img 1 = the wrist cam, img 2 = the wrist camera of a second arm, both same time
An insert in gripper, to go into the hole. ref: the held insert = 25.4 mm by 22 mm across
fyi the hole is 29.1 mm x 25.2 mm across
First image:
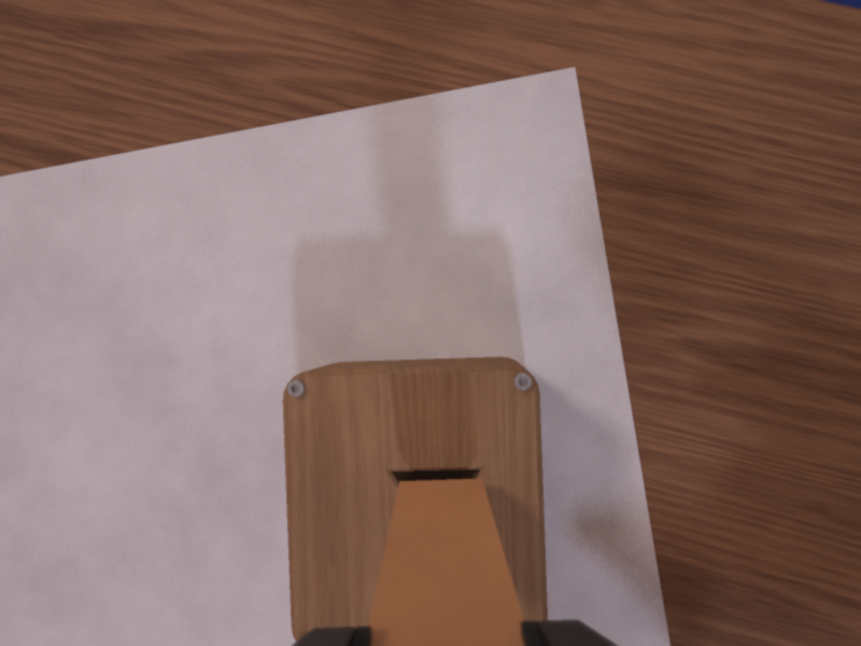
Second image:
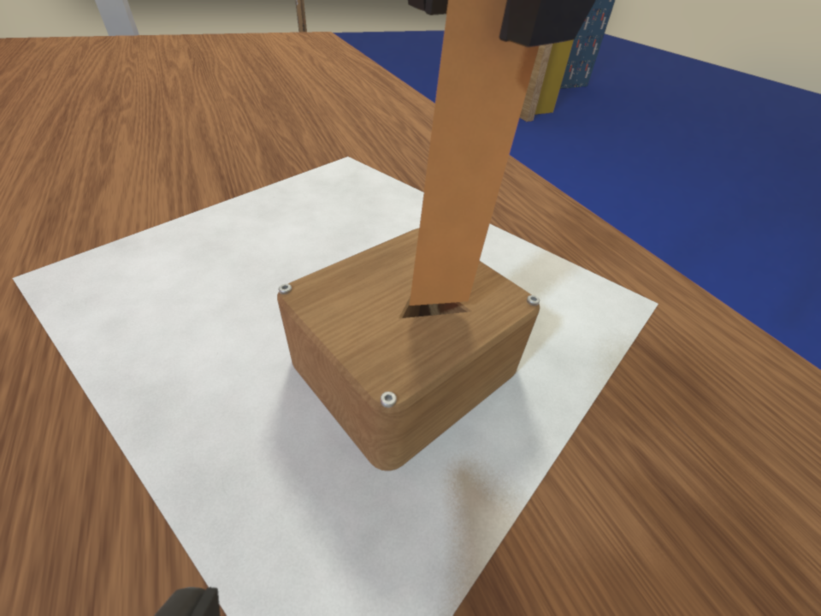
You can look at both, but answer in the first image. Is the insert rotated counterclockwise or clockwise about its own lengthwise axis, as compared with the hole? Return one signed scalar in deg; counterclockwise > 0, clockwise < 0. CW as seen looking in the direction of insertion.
0

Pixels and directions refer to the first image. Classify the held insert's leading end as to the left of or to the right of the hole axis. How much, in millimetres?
right, 2 mm
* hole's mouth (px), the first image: (436, 497)
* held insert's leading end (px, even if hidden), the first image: (441, 502)
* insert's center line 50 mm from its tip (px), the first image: (443, 565)
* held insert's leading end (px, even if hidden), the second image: (434, 293)
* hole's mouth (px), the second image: (430, 300)
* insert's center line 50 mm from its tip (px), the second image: (454, 188)
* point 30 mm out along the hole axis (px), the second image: (437, 243)
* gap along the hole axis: 6 mm
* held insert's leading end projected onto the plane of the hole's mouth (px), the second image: (433, 302)
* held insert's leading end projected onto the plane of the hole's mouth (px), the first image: (442, 497)

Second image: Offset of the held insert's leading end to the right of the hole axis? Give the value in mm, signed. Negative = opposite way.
1

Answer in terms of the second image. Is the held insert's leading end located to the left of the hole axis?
no

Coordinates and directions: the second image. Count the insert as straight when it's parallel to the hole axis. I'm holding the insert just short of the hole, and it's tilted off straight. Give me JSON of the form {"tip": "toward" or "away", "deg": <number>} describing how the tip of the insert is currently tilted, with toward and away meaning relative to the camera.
{"tip": "away", "deg": 2}
